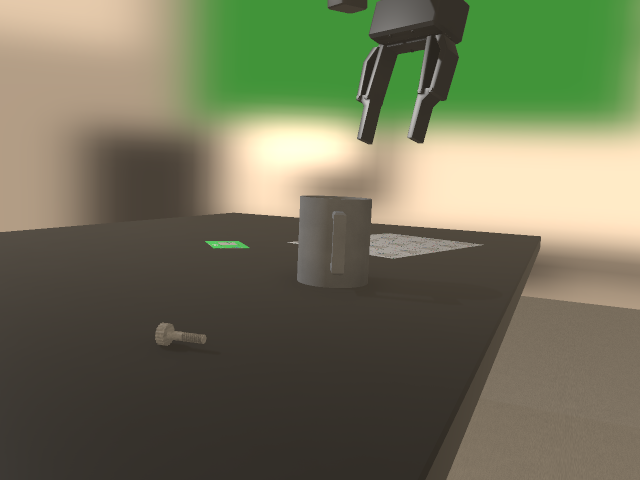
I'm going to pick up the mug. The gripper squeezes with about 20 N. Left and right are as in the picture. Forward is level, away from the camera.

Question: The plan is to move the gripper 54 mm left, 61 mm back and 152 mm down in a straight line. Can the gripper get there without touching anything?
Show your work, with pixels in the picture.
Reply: Path of the gripper's tip: (388, 141) to (337, 279)
Height above the table: 156 mm to 4 mm
After 97 mm, a finger hits the mug at (333, 211).
Answer: No
